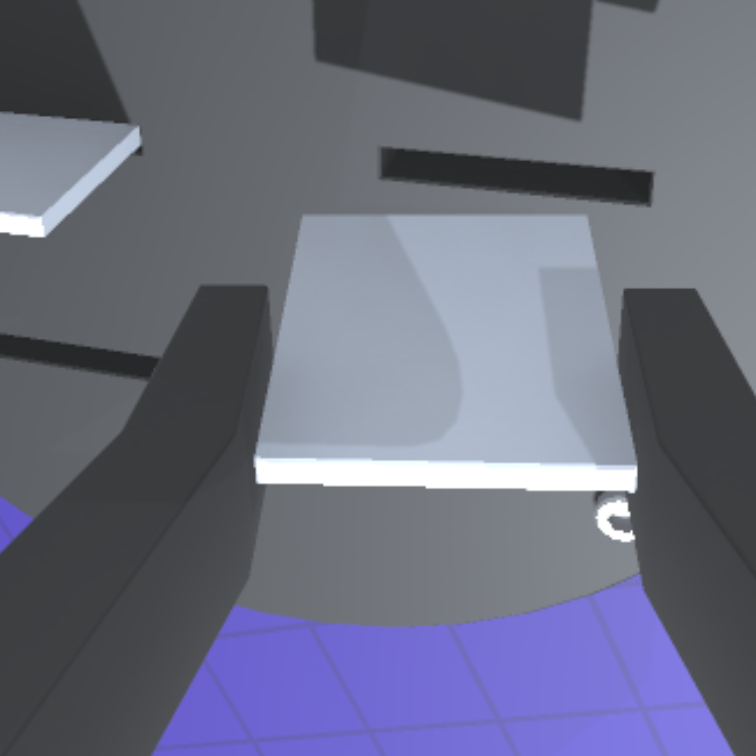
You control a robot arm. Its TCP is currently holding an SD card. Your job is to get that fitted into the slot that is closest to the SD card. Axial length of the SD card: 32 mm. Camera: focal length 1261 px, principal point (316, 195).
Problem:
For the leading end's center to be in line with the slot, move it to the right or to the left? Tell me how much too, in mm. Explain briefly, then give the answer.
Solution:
Leading end at (443, 224), slot at (511, 175)
Gap along the axis ≈ 11.5 mm
Pushed straight in, it lands at (471, 167)
Its miss has a component of 39.9 px to the left
Scale that way ≈ 10.86 px/mm
Offset = 39.9 / 10.86 = 3.7 mm
Final answer: 3.7 mm right

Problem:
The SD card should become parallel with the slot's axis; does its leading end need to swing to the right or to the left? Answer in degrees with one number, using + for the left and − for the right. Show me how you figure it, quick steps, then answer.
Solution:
Leading end at (443, 224)
30 mm back along its center line: (443, 455)
If it were straight, that would be at (340, 437)
The difference has a component of 101.3 px to the right
At about 15.53 px/mm, that's 101.3 / 15.53 = 6.5 mm
Its back end leans asin(6.5 / 30) = 13° that way, so its leading end points to the left
Final answer: -13
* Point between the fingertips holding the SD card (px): (443, 357)
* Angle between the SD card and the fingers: 0°
